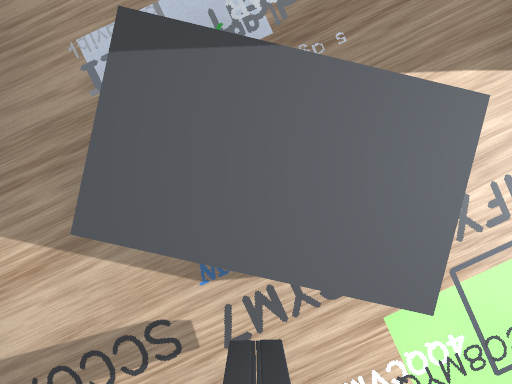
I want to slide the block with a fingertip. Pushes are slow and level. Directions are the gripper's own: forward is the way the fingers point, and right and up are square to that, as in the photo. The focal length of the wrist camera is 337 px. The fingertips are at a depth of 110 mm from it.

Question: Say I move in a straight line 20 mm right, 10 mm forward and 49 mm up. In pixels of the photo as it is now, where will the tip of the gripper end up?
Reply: (313, 201)

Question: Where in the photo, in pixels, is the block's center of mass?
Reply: (273, 167)

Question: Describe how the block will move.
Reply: It slides, and turns counterclockwise by about 20° (seen from above).

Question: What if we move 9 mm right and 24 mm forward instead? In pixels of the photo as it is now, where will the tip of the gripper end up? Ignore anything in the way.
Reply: (277, 310)
